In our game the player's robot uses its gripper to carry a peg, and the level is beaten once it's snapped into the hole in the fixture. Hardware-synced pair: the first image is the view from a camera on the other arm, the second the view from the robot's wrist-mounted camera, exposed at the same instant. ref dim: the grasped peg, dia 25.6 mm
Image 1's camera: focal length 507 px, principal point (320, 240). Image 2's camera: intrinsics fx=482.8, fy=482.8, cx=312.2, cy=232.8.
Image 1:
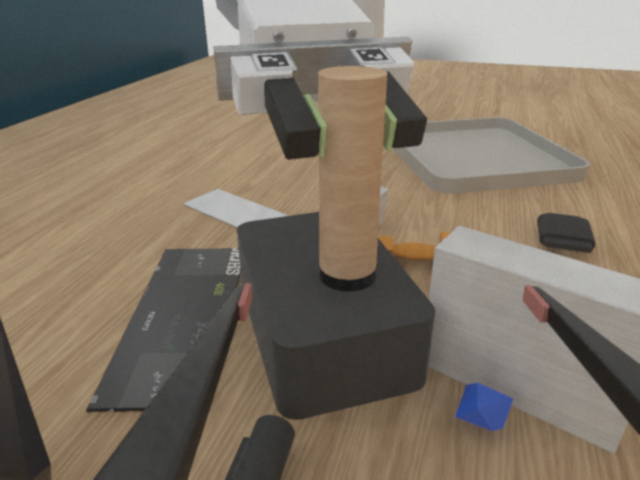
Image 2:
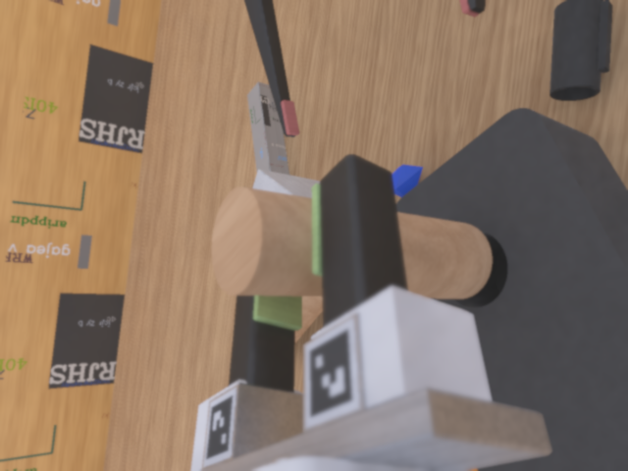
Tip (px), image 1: (347, 263)
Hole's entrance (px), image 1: (347, 275)
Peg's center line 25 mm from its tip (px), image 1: (349, 214)
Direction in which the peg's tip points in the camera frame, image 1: [0.01, 0.87, 0.49]
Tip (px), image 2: (458, 260)
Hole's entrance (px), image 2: (472, 268)
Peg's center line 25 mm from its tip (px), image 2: (406, 256)
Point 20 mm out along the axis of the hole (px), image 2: (434, 265)
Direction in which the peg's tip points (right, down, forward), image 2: [0.81, 0.09, 0.58]
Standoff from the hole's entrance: 7.8 mm
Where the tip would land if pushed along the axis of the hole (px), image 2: (472, 262)
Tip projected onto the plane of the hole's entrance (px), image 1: (347, 277)
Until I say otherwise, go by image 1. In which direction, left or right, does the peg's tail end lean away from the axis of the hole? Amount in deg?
0 deg
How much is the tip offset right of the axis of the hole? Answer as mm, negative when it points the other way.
-0.1
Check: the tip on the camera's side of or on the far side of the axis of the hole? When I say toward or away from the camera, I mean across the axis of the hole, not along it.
Camera's side
